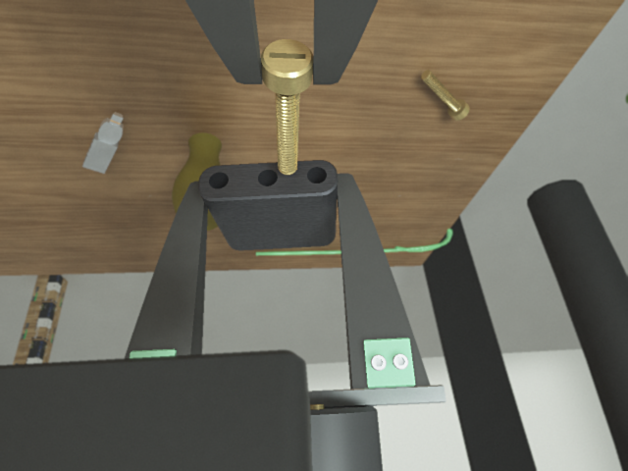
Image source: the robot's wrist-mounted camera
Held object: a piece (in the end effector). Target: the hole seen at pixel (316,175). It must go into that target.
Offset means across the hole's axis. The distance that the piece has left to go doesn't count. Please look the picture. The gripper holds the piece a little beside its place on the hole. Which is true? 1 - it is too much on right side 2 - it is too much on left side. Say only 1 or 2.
2
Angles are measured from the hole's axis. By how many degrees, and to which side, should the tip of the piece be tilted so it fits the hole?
5° to the right
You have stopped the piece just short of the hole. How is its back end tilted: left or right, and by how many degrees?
Right, 5°
